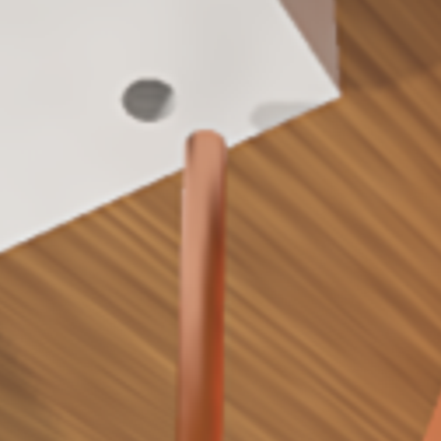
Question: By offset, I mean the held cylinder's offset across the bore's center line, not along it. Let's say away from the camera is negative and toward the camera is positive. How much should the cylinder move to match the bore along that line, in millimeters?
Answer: +2 mm
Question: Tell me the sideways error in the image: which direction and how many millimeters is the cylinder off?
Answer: Right, 5 mm
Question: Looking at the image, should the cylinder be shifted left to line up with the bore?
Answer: Yes
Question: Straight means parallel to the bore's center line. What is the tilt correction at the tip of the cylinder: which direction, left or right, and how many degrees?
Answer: Left, 2°
